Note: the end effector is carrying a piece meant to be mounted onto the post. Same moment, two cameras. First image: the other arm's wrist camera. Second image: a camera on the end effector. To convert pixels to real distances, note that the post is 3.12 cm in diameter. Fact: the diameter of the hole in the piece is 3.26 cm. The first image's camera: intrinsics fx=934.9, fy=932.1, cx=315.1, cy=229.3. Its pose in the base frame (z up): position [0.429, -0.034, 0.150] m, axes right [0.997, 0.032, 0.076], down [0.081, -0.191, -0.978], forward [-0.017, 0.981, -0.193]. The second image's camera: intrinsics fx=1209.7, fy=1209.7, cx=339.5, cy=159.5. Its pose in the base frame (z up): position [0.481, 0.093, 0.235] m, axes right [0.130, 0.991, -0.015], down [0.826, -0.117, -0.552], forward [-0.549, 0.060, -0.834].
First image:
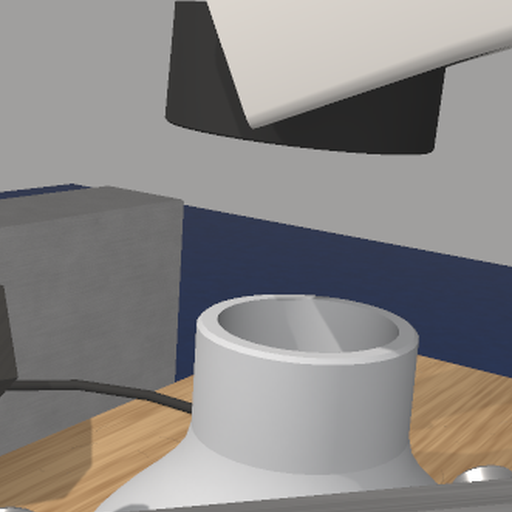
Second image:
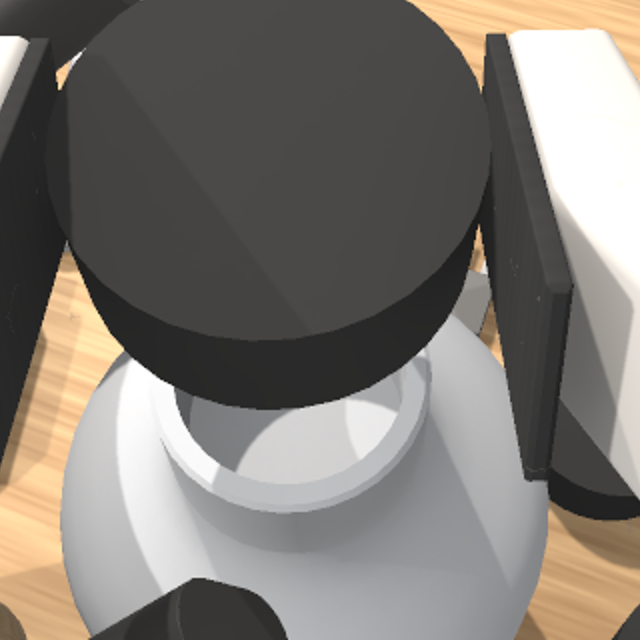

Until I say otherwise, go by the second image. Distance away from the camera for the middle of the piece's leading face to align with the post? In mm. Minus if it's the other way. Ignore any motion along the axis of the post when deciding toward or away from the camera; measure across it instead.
-3.1

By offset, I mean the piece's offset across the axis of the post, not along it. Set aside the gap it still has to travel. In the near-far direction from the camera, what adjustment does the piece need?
Move it nearer the camera.

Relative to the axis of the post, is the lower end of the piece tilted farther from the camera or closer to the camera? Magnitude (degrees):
farther, 2°

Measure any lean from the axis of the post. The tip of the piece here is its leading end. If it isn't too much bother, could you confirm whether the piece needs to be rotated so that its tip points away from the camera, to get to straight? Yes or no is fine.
No

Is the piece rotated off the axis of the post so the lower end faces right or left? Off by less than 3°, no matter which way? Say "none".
none
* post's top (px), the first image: (308, 322)
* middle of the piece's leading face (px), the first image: (300, 134)
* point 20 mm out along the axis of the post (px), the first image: (319, 182)
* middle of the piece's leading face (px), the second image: (277, 222)
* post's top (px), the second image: (289, 369)
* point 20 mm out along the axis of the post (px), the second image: (279, 284)
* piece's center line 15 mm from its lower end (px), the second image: (268, 136)
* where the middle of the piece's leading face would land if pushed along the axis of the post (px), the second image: (291, 343)
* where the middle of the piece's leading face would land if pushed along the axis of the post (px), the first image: (286, 320)
